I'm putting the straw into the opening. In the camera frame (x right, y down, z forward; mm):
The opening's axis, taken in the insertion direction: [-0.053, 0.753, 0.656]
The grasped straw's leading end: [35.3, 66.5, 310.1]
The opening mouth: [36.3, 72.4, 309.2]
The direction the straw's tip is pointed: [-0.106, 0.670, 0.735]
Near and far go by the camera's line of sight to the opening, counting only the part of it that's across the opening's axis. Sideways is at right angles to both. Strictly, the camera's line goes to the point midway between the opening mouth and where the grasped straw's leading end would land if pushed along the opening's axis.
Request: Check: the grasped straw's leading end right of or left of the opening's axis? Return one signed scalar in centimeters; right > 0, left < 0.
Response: -0.2
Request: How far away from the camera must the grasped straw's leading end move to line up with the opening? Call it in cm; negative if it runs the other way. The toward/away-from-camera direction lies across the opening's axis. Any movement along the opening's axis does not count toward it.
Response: -0.4
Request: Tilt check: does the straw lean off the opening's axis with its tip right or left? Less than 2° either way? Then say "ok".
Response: Left
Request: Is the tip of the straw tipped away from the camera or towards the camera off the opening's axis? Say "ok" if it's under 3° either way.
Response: Away
